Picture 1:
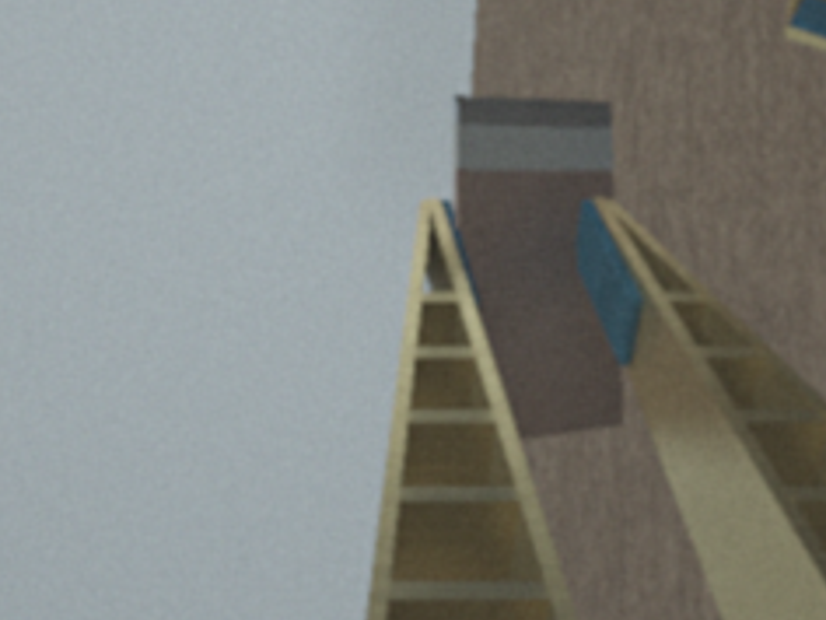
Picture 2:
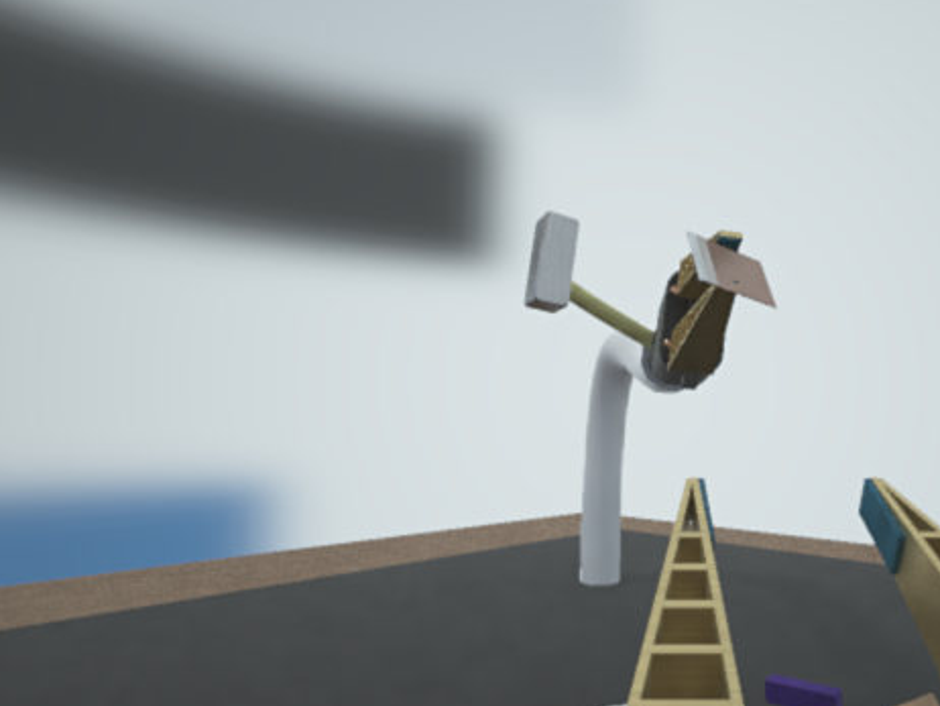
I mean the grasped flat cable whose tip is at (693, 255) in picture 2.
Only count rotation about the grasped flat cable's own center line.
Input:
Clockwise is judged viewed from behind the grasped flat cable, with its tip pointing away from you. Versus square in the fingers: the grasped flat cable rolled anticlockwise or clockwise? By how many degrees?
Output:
27 degrees clockwise
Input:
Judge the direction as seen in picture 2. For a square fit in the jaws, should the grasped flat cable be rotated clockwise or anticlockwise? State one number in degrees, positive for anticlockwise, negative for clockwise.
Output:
-27
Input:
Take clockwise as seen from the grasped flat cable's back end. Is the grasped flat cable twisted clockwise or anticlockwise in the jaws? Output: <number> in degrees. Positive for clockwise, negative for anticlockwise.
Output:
27
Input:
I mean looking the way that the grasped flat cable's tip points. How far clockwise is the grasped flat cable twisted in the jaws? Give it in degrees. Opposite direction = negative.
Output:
27
